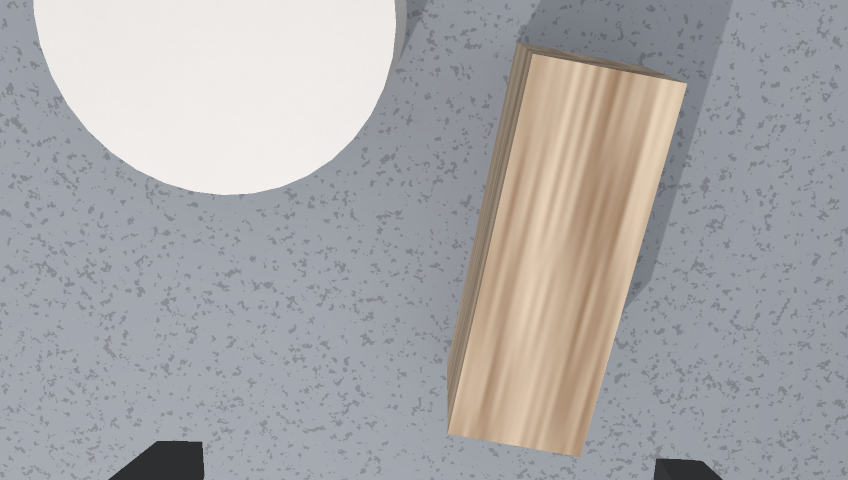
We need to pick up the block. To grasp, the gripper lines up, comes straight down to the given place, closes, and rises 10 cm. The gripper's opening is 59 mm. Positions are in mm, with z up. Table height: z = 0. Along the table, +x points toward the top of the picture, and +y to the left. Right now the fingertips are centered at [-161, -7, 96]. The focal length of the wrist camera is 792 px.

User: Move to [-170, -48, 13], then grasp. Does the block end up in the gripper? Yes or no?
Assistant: No

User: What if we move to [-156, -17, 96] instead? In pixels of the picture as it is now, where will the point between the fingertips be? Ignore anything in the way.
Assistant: [502, 435]

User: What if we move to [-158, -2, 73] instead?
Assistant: [397, 362]
